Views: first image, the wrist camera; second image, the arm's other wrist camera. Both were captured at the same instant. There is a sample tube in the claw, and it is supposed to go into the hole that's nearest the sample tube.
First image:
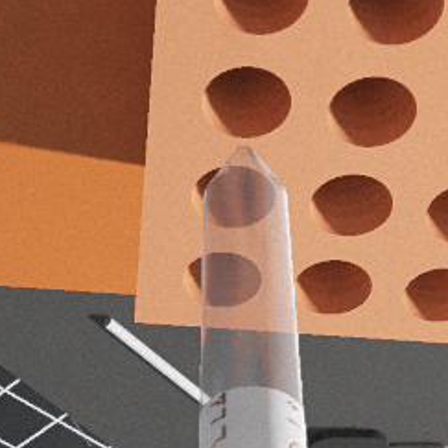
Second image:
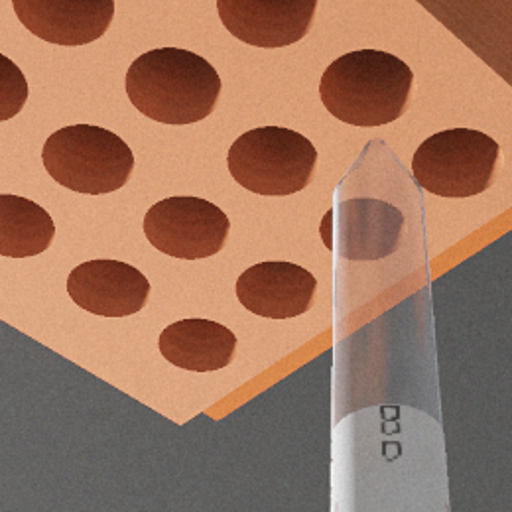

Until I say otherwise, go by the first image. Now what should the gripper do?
It's lined up and straight, so slide it straight in.
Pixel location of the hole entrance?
[246, 103]
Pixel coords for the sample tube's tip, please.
[243, 152]
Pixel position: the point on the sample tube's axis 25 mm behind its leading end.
[246, 267]
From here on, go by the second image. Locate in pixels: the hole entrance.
[367, 89]
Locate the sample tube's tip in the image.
[376, 146]
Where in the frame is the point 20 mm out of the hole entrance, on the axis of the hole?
[369, 174]
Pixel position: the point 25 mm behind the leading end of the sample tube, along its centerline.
[381, 272]
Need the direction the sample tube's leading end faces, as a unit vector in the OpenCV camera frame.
[0.00, -0.63, 0.78]
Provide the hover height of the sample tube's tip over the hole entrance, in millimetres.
13.9 mm
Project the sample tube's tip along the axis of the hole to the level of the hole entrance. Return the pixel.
[374, 88]
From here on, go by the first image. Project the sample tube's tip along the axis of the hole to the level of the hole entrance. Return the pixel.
[242, 99]
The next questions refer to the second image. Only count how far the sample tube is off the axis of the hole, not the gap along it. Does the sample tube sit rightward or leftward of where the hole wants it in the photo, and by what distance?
Rightward, 1.0 mm
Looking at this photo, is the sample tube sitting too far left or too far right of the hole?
It's sitting too far right.
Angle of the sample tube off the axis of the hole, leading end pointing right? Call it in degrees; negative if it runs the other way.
-0.2
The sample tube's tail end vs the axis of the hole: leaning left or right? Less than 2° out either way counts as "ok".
ok
